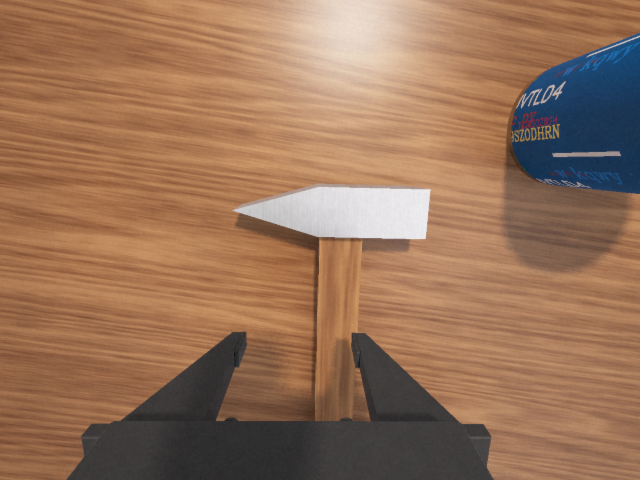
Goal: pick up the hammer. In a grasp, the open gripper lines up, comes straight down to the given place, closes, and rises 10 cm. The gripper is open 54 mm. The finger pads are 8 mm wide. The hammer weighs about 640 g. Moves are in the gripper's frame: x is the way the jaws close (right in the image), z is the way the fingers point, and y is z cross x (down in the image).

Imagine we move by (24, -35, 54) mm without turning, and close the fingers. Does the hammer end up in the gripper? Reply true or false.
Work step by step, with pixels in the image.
Open fingertips: (298, 246) and (381, 247)
Their height above the table: 10 mm
Way in: clear.
The fingers overlap it by 12 mm from their tips.
Width at the pads: 25 mm
Once gripped, the pads press on it head-on.
Weight: about 640 g
Center of mass: (346, 224), 16 mm horizontally from the middle of where it's gripped
The pads can hold that.
Answer: true

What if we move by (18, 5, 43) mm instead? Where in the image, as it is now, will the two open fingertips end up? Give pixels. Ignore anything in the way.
(287, 311) and (371, 312)

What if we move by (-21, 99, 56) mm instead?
(236, 421) and (309, 421)

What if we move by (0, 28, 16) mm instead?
(253, 368) and (346, 368)

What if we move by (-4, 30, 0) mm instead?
(241, 389) and (342, 389)

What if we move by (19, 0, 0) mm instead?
(283, 338) and (387, 339)

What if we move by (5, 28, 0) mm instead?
(258, 385) and (358, 385)

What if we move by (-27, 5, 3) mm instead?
(197, 344) and (300, 345)

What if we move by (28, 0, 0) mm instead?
(300, 339) and (404, 340)
